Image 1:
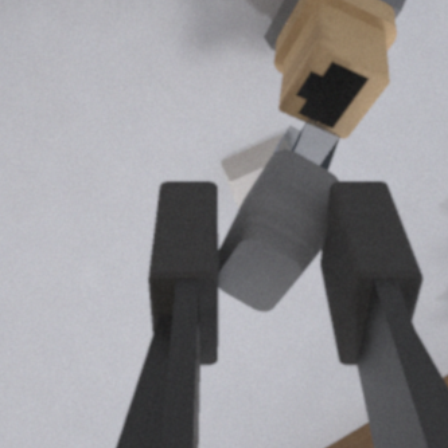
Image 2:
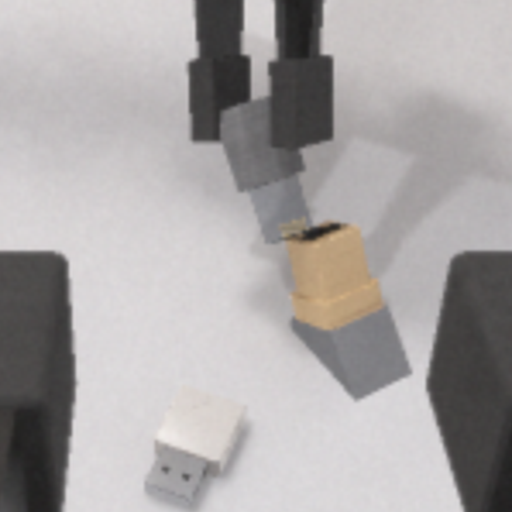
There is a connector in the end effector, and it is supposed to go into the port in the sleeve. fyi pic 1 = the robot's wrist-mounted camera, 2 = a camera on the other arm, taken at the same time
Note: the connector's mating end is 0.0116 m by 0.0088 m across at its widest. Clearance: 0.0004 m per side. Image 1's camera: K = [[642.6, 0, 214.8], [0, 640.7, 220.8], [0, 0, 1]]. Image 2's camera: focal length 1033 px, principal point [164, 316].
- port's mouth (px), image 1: [332, 96]
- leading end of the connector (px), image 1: [309, 148]
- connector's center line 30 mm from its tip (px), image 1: [267, 250]
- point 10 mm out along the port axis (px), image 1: [331, 130]
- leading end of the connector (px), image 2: [289, 236]
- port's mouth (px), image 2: [321, 232]
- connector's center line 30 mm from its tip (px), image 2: [254, 126]
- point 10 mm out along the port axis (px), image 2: [314, 196]
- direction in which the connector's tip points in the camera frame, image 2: [0.32, 0.94, 0.12]
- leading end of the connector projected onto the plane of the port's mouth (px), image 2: [291, 246]
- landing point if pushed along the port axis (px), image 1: [310, 140]
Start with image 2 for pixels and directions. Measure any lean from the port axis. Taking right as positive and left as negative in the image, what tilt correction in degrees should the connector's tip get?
-5°
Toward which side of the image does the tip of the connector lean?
Right
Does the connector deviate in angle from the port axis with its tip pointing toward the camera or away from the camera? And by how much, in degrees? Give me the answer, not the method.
toward, 11°
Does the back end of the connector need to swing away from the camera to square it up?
No
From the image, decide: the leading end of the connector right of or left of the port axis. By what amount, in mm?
left, 8.4 mm
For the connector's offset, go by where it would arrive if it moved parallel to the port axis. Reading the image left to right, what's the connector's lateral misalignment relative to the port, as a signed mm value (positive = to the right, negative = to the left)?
-8.4 mm
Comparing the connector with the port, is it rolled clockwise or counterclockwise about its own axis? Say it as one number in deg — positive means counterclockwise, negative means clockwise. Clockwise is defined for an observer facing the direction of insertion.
1
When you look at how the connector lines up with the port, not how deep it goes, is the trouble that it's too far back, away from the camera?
No
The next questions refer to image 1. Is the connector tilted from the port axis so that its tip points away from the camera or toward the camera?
away
